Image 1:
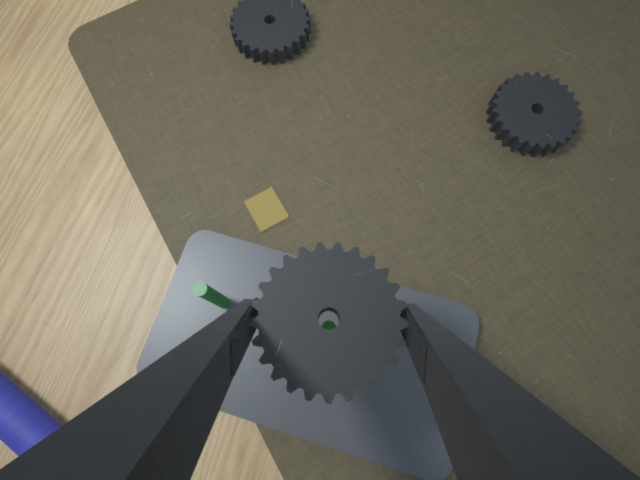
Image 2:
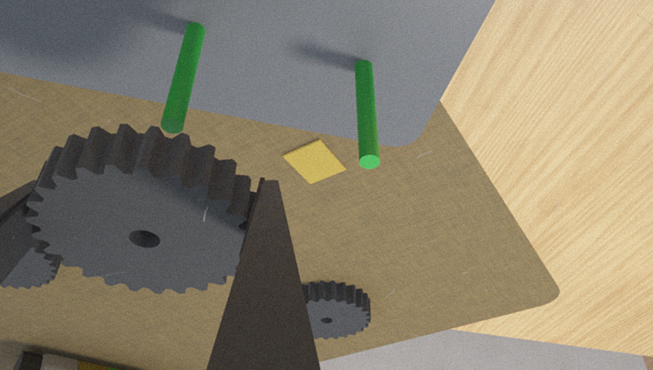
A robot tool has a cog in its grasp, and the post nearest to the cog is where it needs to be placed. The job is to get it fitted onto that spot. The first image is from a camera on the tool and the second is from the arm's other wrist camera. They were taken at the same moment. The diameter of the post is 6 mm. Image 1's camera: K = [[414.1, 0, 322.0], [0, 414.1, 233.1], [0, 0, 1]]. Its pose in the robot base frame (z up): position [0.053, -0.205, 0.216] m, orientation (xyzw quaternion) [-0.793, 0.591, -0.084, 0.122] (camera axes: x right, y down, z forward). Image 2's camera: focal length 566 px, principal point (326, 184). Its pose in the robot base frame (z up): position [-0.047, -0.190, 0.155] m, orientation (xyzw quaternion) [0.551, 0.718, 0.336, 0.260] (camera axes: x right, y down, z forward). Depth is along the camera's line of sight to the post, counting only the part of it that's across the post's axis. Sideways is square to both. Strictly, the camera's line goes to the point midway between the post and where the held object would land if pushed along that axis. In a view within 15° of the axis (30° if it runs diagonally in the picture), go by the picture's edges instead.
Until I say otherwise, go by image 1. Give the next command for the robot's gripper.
It's lined up and straight, so slide it straight on.
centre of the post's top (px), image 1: (328, 328)
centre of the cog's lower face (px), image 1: (328, 321)
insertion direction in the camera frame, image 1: [0.01, 0.29, 0.96]
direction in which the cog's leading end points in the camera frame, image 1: [0.01, 0.29, 0.96]
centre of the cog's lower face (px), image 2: (154, 199)
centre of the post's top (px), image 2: (171, 125)
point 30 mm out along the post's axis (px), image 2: (148, 217)
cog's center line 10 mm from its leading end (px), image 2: (145, 234)
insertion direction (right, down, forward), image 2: [0.00, -0.77, 0.64]
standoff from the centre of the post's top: 25 mm
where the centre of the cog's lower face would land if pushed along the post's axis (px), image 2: (172, 126)
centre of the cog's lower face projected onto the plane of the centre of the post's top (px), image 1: (328, 327)
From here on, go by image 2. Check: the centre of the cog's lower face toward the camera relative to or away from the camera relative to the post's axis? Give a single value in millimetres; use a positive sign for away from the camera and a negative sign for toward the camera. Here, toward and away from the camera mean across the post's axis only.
0
